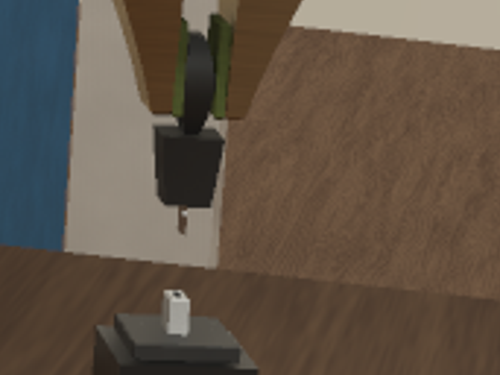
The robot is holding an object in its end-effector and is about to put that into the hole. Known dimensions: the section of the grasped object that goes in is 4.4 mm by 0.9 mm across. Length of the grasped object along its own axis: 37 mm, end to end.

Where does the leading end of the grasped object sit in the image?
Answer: [181, 232]

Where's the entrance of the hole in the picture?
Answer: [176, 294]

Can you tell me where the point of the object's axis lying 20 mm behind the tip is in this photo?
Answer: [189, 125]

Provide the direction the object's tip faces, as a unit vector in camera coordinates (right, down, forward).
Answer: [-0.12, 0.95, 0.28]

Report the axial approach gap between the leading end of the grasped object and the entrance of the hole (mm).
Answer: 12

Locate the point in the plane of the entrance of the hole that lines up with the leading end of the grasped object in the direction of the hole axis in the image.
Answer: [176, 294]

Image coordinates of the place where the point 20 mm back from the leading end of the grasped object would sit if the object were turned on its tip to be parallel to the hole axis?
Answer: [189, 125]

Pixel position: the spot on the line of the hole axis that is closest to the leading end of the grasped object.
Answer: [181, 232]

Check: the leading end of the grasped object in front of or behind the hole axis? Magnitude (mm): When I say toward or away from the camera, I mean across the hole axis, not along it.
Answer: Hard to tell from this view: probably between 6 mm in front and 4 mm behind. I'd look again from closer, or from another side.

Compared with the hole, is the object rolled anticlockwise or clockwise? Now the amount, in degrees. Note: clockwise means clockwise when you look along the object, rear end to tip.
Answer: Unclear from this view: probably between 7 degrees clockwise and 49 degrees anticlockwise. A closer look or another angle would help.

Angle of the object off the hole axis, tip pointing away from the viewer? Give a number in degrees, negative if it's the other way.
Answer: 0

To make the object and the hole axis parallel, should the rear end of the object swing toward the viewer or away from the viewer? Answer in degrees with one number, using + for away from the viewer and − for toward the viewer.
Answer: 0

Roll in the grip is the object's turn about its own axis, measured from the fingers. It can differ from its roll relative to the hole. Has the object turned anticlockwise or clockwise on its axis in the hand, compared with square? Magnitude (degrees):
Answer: Hard to tell from this view: probably between 26 degrees clockwise and 30 degrees anticlockwise. A closer look or another angle would help.
